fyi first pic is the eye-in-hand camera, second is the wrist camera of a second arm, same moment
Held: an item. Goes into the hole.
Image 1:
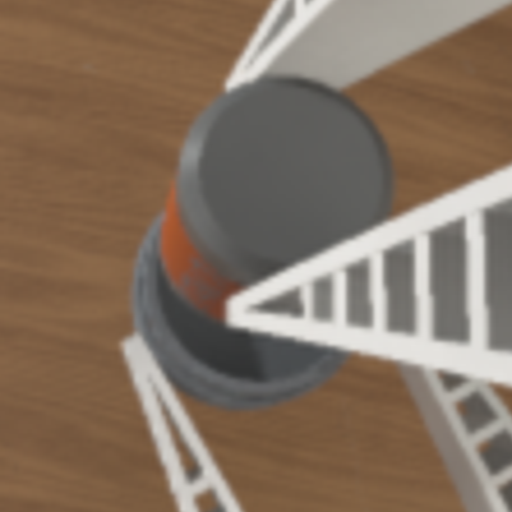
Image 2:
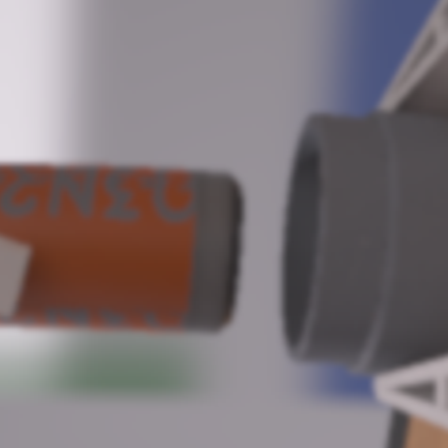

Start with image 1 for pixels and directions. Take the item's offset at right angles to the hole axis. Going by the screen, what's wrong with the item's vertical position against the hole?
It's high
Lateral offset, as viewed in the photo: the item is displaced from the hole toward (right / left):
Left
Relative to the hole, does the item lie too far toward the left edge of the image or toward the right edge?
It lies too far toward the left edge.
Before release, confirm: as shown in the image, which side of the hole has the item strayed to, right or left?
Left
